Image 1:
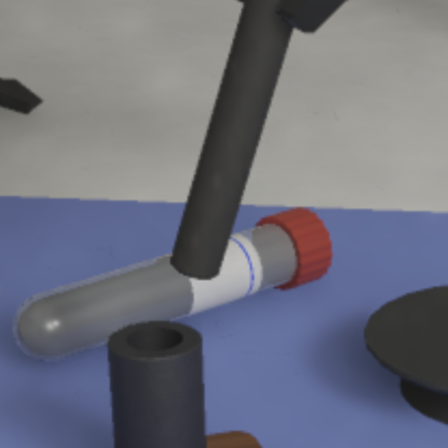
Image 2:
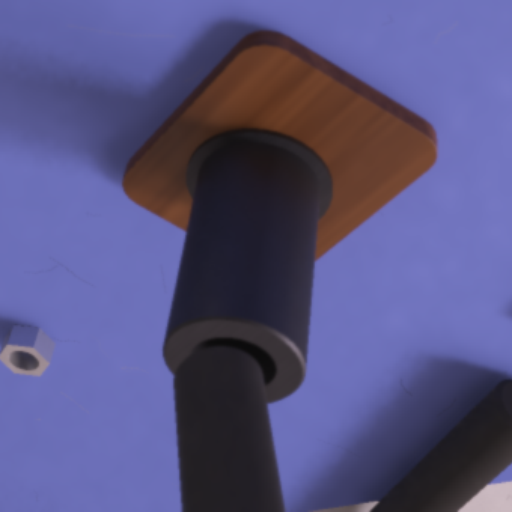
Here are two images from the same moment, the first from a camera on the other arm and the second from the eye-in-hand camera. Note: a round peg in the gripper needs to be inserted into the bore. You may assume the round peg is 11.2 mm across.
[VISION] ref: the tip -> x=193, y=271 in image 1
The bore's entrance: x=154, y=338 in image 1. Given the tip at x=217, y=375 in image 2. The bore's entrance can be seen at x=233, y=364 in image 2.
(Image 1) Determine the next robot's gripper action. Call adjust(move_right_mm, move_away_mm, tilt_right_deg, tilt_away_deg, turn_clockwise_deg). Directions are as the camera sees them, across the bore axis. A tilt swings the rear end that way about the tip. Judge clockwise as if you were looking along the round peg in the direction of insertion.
adjust(-9.0, -10.4, -18, 0, 0)
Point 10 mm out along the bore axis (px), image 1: x=152, y=296
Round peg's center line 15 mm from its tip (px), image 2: x=228, y=474
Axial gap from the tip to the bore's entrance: 11.2 mm
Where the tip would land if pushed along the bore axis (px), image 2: x=228, y=301
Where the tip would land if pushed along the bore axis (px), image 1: x=195, y=318

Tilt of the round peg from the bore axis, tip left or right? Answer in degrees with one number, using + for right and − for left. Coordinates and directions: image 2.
-11

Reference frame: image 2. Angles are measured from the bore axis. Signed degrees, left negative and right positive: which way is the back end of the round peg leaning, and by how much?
+11°

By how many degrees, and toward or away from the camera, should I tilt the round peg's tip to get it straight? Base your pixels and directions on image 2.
13 degrees, toward the camera.
